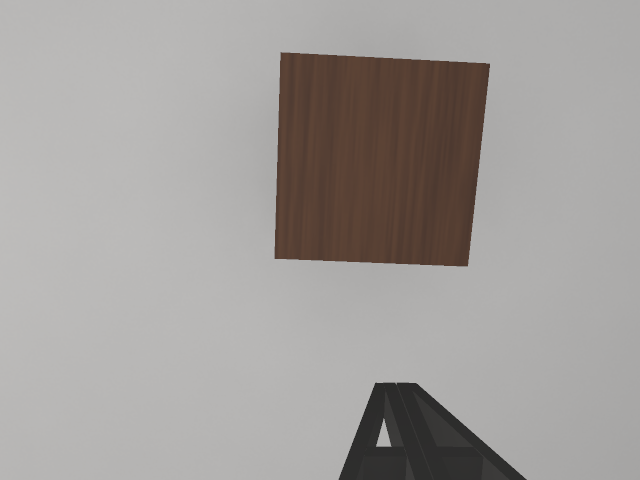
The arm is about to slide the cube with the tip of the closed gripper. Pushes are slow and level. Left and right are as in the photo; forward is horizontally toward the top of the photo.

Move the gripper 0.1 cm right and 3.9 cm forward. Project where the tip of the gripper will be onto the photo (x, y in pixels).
(409, 208)

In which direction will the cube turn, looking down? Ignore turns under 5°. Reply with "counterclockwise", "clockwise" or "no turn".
counterclockwise

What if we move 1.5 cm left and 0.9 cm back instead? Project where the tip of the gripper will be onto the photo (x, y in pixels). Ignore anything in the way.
(324, 434)

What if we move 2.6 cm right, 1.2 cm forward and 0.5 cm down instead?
(514, 332)
